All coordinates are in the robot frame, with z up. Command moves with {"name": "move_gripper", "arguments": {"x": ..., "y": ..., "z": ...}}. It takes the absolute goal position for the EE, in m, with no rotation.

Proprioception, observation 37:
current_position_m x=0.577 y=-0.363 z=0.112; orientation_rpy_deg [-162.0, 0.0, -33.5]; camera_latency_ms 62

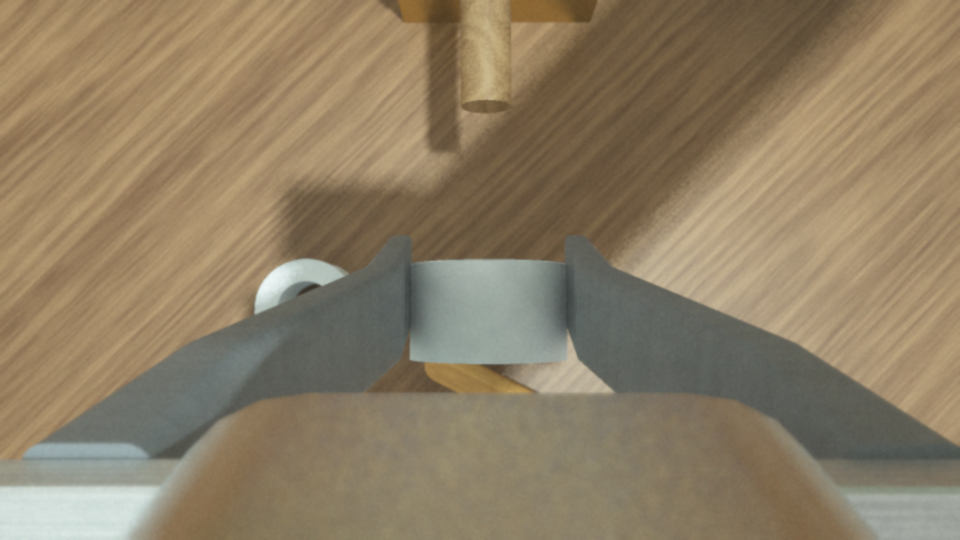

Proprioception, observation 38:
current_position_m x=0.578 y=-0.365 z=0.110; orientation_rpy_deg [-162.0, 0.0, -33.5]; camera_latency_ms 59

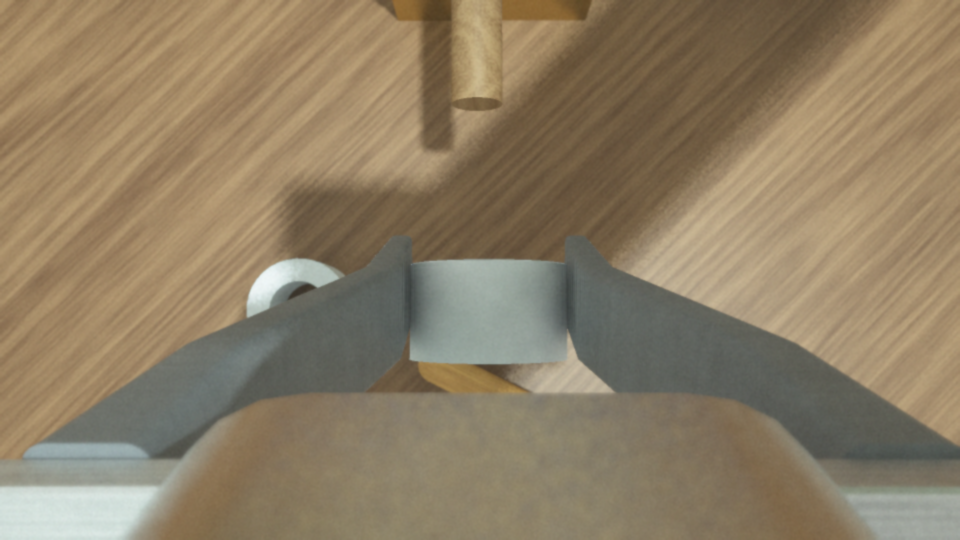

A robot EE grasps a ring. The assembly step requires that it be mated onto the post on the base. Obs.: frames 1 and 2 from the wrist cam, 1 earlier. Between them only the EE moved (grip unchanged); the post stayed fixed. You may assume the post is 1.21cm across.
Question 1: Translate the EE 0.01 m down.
{"name": "move_gripper", "arguments": {"x": 0.578, "y": -0.365, "z": 0.100}}

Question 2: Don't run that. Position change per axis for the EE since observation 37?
x=0.001 y=-0.002 z=-0.002
